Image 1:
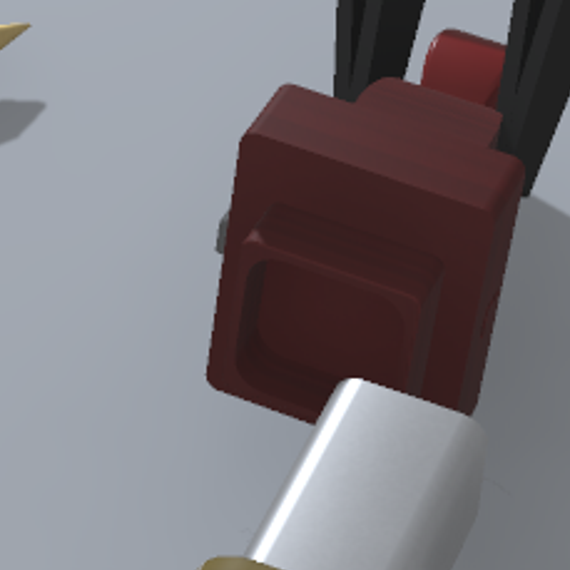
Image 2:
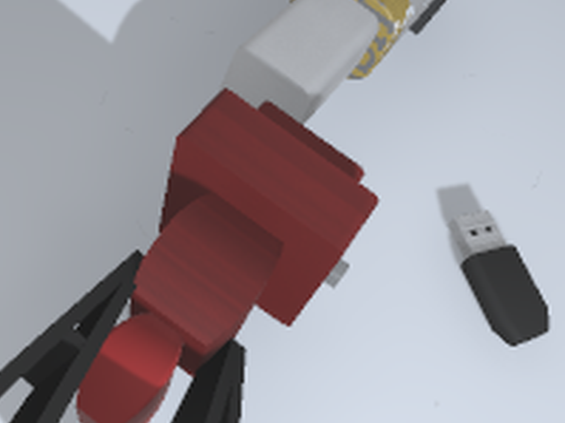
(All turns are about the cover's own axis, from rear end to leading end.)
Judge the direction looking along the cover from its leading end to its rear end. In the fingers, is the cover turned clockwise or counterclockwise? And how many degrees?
19° clockwise
